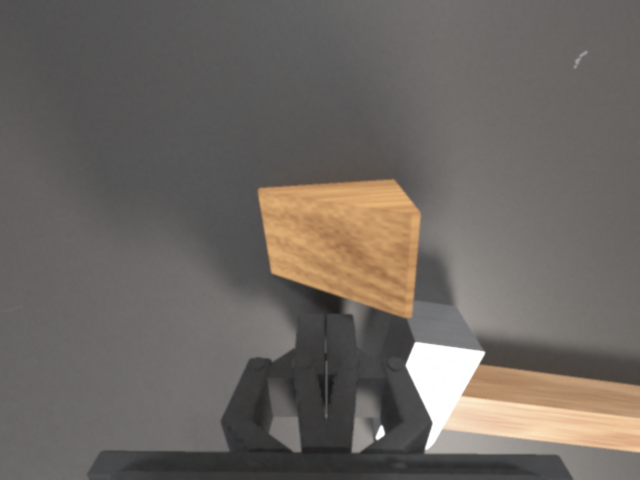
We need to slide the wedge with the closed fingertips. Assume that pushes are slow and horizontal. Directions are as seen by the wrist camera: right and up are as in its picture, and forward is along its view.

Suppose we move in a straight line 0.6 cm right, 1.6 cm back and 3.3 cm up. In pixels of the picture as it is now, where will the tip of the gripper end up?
[342, 259]

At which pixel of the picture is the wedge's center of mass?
[348, 239]

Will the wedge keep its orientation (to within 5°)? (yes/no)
yes
